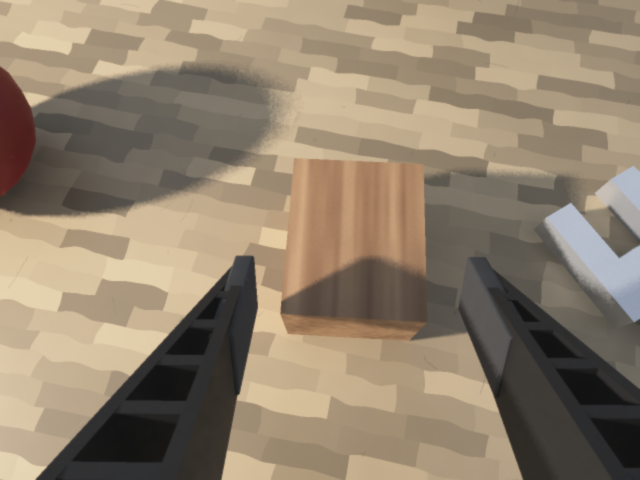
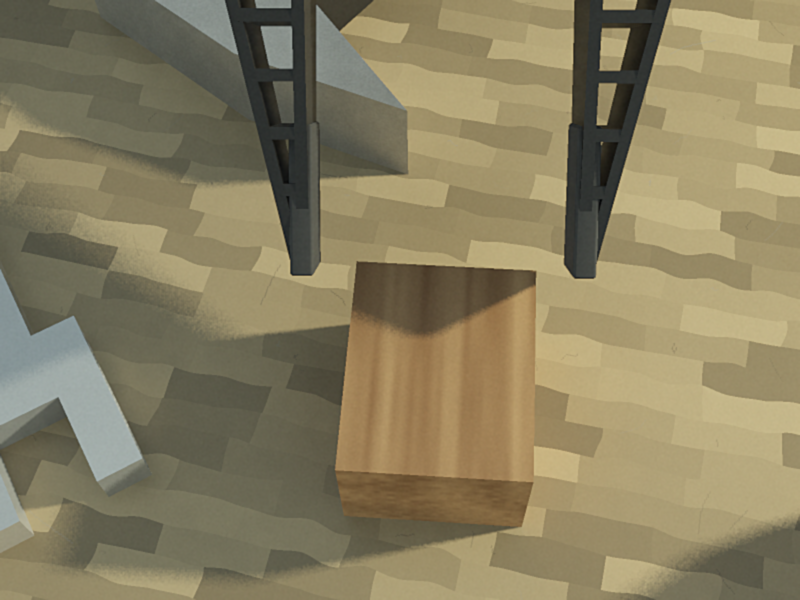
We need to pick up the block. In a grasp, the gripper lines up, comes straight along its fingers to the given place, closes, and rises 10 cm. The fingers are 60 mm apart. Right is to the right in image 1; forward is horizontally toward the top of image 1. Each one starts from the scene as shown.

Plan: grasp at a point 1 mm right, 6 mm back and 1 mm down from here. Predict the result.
The fingers miss it, and close on air.

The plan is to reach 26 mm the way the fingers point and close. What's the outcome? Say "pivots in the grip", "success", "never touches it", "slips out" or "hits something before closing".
success

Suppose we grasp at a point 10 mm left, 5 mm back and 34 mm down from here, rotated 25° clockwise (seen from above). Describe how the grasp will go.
A finger hits the hammer on the way in.

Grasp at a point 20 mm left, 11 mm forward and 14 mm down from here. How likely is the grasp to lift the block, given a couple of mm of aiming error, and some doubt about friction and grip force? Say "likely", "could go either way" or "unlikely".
unlikely
